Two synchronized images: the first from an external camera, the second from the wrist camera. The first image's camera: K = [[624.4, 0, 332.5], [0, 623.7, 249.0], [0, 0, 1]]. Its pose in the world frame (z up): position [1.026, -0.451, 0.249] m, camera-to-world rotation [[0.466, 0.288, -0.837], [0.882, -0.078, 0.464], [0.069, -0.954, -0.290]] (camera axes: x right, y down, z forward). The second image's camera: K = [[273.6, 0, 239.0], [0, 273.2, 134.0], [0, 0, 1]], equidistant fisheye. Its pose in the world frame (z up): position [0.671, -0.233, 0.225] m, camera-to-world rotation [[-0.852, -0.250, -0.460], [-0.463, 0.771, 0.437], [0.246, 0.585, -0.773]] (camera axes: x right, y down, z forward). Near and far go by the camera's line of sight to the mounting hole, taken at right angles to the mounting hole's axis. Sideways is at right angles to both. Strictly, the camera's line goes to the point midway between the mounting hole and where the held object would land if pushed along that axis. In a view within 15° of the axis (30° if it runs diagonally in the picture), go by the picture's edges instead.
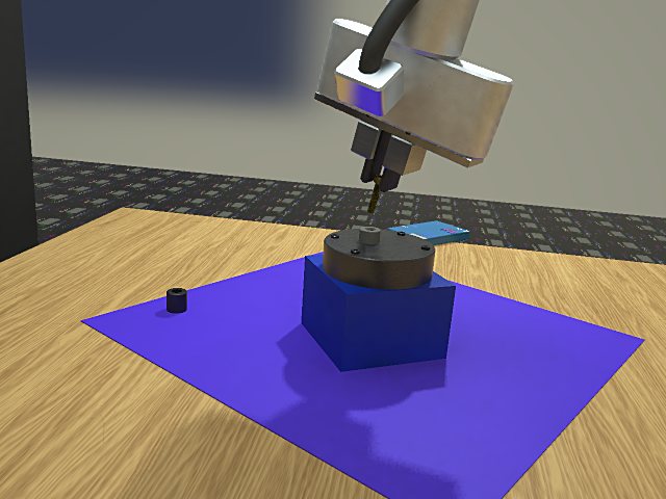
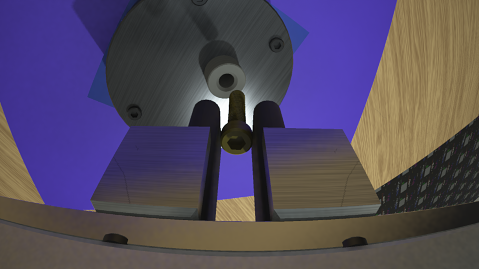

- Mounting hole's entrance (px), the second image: (227, 81)
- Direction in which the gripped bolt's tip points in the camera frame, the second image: [0.00, -0.55, 0.83]
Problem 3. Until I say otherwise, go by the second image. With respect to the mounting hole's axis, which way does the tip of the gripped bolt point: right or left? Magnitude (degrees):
Right, 12°
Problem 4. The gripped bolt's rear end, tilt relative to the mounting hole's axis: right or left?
Left
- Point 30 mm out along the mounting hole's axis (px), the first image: (373, 191)
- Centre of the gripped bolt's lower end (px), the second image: (237, 96)
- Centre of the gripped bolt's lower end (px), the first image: (370, 212)
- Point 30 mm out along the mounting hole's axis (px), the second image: (246, 121)
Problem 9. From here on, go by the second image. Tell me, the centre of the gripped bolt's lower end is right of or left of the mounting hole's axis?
Right
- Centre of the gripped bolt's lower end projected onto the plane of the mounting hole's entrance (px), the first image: (369, 228)
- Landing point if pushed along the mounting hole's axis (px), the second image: (229, 81)
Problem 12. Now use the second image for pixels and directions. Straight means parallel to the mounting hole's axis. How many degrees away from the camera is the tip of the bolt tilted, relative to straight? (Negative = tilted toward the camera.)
9°
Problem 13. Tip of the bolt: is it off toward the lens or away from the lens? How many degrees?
Away from the lens, 9°
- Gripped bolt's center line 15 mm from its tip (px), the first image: (375, 194)
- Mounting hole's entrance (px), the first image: (370, 229)
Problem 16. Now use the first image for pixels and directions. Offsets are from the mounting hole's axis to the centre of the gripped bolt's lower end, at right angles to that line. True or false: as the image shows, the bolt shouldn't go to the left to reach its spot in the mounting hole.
True
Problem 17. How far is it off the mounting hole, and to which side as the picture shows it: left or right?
1 mm to the left
